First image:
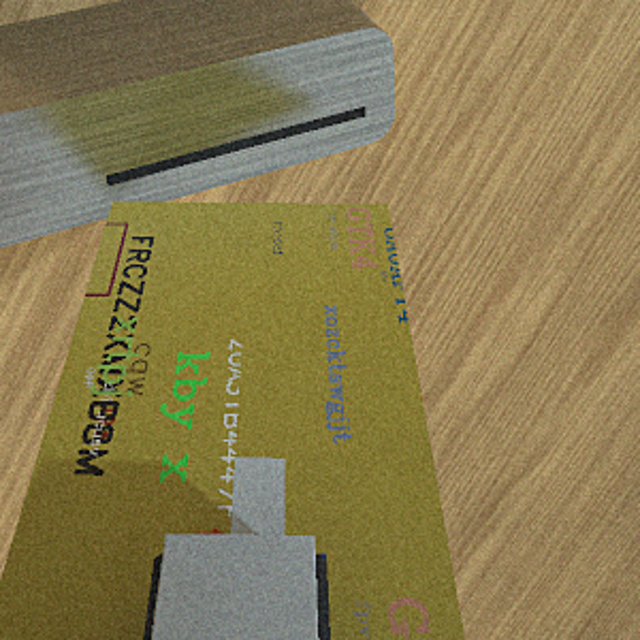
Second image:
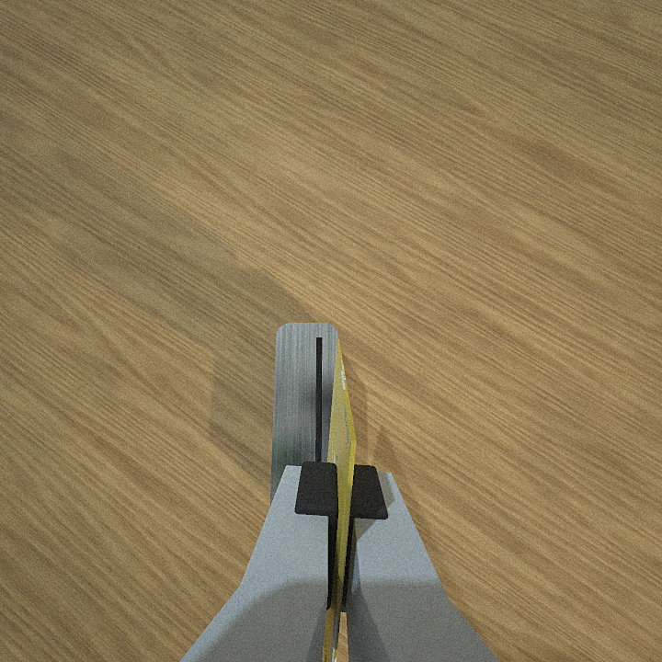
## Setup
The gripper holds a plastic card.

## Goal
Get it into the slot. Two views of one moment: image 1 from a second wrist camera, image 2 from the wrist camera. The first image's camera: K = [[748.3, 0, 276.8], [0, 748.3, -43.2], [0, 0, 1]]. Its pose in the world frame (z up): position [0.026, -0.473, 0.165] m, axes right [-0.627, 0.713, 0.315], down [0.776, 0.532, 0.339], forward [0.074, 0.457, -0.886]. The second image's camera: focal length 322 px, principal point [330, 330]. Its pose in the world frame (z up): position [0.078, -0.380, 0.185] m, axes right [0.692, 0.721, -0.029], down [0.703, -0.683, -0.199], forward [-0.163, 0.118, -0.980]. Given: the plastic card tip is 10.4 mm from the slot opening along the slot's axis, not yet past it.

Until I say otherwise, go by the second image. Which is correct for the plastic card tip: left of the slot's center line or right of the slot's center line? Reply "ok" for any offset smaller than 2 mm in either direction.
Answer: Right
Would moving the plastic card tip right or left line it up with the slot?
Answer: Left
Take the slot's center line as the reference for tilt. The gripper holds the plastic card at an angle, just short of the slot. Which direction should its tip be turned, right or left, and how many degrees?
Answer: Right, 2 degrees
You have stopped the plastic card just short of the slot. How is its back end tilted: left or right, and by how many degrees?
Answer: Right, 2°
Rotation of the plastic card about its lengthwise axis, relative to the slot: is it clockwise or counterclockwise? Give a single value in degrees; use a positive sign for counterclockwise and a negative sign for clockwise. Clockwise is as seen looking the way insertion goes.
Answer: -5
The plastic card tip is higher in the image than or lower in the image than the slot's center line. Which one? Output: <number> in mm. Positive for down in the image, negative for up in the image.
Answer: +2.0
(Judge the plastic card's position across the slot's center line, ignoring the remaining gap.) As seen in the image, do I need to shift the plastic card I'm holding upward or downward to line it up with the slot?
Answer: upward
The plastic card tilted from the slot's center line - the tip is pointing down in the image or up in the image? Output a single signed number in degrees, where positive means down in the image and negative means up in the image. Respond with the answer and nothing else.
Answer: -19
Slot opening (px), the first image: [242, 144]
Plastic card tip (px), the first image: [250, 203]
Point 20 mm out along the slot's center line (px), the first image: [272, 205]
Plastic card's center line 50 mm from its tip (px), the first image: [234, 465]
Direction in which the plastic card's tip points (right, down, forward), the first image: [0.01, -0.41, 0.91]
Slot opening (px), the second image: [318, 399]
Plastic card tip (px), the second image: [332, 404]
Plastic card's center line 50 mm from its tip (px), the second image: [334, 474]
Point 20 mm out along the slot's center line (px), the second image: [315, 399]
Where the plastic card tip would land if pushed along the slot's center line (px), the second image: [333, 404]
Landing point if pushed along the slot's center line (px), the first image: [236, 172]
